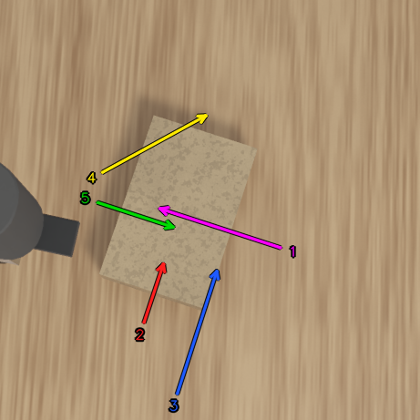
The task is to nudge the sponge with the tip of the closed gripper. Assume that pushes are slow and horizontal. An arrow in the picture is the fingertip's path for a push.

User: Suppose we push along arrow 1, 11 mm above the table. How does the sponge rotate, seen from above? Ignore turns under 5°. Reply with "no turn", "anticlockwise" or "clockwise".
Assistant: no turn
